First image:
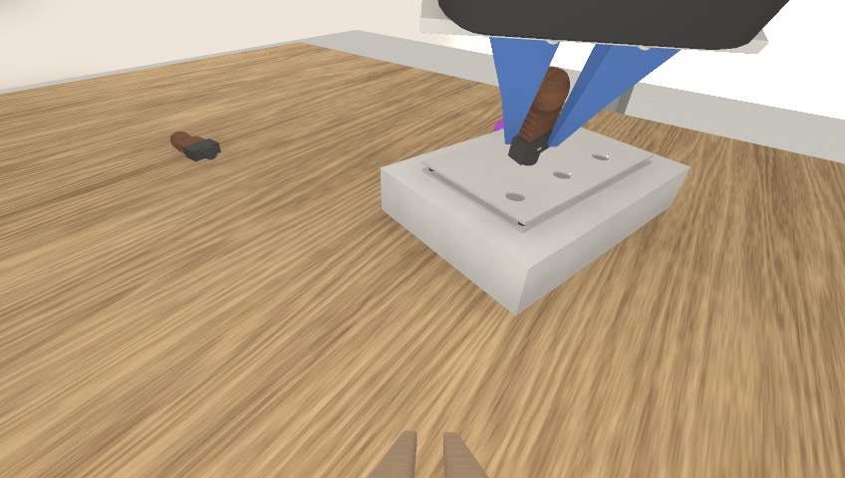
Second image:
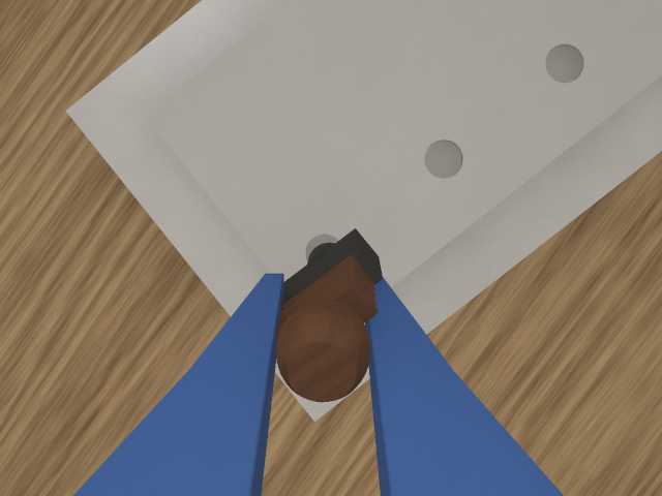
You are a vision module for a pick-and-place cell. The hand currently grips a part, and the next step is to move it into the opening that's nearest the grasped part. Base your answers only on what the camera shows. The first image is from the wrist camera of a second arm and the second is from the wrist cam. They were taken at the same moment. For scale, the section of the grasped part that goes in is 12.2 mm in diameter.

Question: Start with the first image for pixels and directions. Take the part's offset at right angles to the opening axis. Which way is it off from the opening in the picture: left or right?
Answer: Right
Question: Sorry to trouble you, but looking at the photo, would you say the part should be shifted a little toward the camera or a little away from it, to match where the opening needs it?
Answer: away
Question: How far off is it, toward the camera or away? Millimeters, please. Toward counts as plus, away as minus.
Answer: +0.8 mm
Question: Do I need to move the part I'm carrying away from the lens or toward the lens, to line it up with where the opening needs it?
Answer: I need to move it away from the lens.
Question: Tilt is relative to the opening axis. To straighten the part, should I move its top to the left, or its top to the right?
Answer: Top to the left
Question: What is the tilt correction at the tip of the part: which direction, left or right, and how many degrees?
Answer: Right, 4°
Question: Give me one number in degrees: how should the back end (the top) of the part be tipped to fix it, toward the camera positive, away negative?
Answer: -17°
